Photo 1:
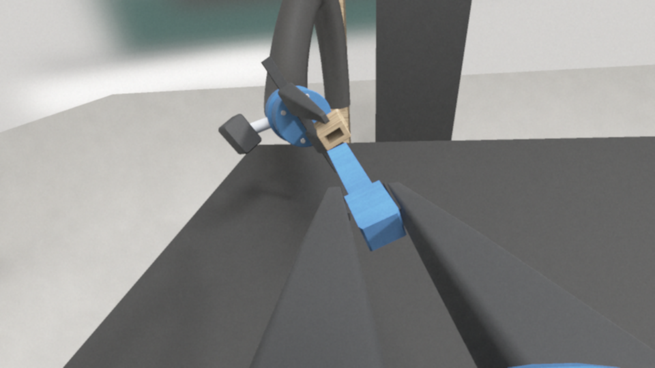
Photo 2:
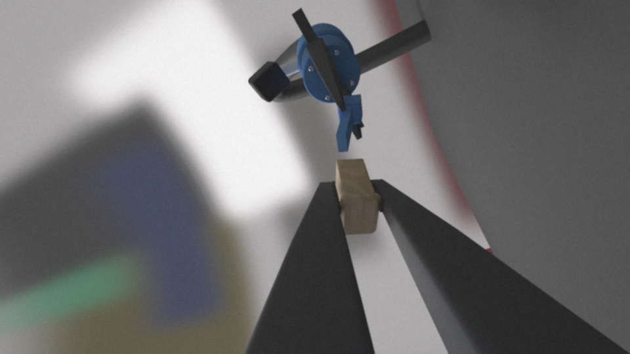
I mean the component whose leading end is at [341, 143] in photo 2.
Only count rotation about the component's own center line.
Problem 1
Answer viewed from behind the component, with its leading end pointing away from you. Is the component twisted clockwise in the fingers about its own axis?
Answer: no
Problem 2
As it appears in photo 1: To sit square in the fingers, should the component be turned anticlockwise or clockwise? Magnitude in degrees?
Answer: clockwise, 19°
